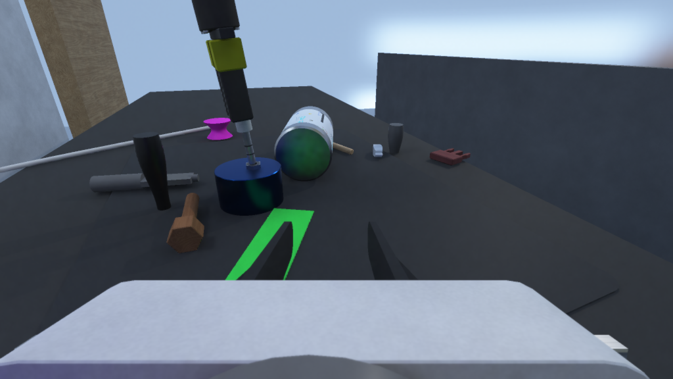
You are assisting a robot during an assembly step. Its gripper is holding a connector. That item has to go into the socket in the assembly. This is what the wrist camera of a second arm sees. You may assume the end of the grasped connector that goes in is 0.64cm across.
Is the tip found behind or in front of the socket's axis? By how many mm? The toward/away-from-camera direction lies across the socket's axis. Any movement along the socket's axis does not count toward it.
Unclear from this view: somewhere between 12 mm in front and 1 mm in front. A closer look or another angle would help.
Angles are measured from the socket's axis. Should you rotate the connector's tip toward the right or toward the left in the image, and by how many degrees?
Toward the left, 6.0°
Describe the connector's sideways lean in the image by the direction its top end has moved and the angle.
Left, 6.0°
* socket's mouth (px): (253, 163)
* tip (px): (252, 163)
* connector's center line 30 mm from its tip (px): (244, 130)
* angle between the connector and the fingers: 0.0 degrees
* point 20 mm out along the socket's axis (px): (250, 141)
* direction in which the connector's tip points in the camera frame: [0.09, 0.88, 0.46]
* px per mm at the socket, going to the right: 1.2
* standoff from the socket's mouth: 1 mm
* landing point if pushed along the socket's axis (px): (252, 164)
